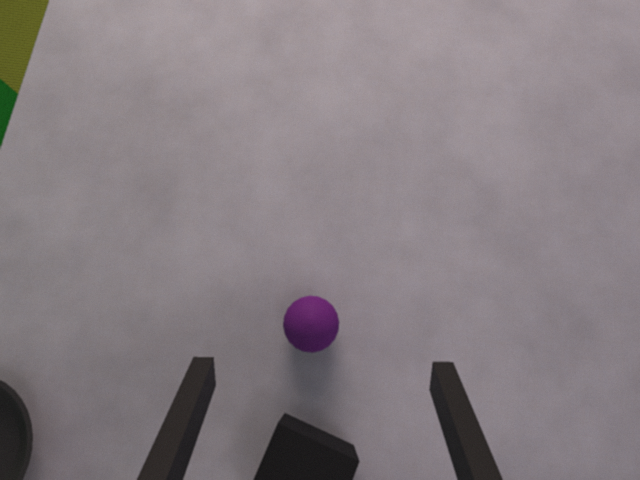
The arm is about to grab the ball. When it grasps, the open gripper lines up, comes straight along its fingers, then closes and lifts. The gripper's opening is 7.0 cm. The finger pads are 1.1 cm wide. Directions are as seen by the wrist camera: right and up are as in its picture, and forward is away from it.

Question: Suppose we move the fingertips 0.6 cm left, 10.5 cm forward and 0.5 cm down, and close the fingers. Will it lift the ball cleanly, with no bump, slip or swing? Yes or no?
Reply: Yes
